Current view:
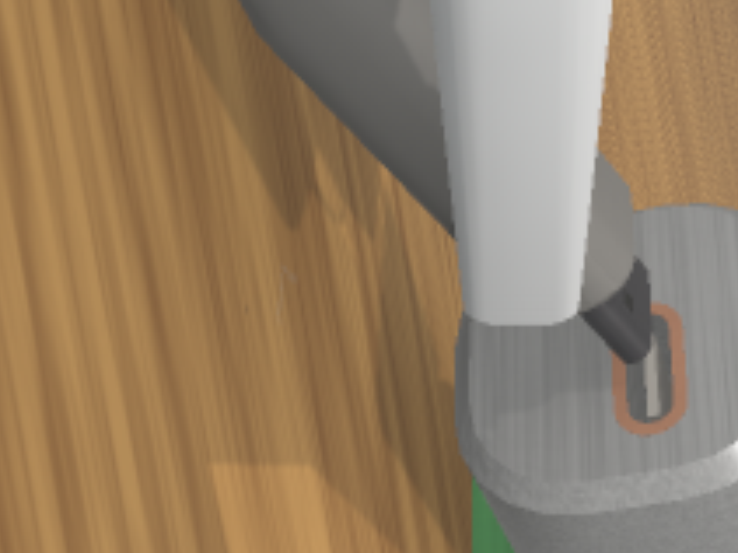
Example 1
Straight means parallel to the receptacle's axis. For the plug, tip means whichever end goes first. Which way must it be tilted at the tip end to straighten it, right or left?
left
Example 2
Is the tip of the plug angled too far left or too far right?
Too far right
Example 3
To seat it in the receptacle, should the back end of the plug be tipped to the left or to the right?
right
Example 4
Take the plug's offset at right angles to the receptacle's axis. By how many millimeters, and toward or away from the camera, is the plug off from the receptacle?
2.8 mm away from the camera.
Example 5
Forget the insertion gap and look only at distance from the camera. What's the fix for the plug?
Move it toward the camera.
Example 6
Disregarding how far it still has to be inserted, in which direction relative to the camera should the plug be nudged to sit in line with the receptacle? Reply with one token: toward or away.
toward
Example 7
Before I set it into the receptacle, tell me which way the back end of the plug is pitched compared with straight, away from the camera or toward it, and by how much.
Away from the camera by 7°
